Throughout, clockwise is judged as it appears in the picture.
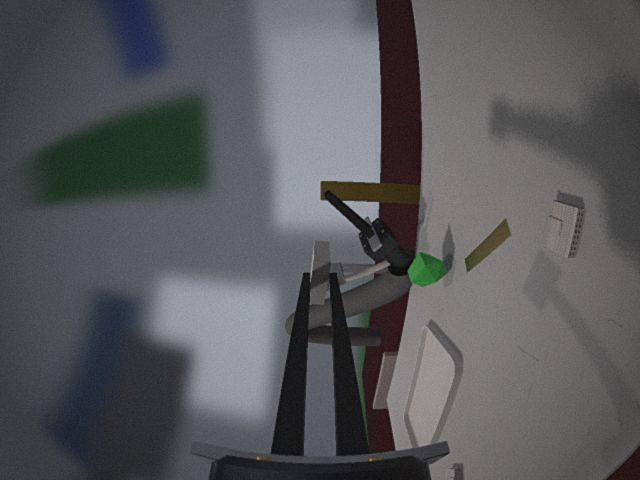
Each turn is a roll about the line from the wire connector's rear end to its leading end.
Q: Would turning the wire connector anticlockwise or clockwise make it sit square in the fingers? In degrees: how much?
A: 6° anticlockwise
